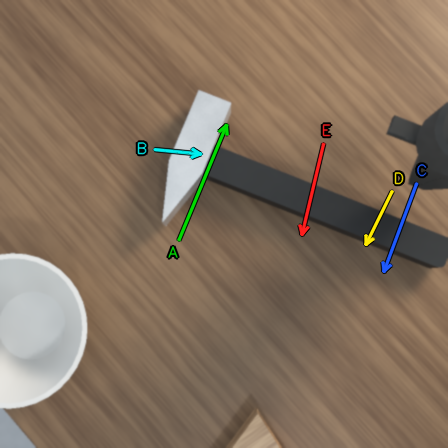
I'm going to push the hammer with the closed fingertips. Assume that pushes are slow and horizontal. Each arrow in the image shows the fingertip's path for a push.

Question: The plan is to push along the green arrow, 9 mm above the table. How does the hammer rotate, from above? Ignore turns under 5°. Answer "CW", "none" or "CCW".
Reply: CCW

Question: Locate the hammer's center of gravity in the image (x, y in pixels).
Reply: [209, 156]
